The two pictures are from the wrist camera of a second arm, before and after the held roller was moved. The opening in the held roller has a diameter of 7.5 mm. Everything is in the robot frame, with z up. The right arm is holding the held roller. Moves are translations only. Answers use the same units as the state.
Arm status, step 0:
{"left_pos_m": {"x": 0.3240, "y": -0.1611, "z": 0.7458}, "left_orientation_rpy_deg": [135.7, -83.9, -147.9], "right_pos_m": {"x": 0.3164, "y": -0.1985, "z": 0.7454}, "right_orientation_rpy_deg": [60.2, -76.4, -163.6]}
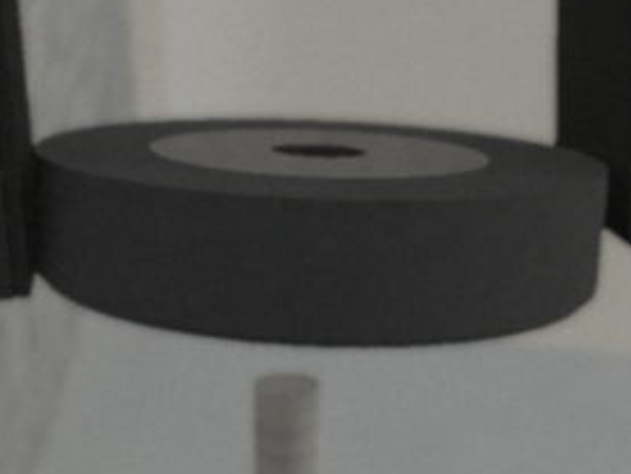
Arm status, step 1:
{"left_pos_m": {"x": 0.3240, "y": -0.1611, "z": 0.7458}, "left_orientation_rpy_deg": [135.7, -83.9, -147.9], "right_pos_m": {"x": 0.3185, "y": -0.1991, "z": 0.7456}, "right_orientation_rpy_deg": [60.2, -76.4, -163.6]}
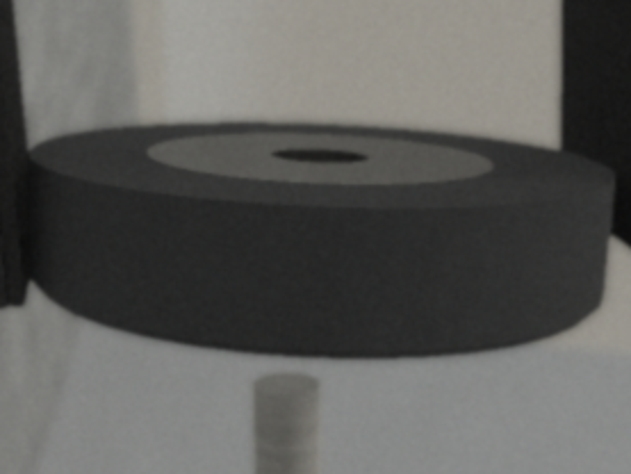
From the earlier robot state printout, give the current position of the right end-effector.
{"x": 0.3185, "y": -0.1991, "z": 0.7456}
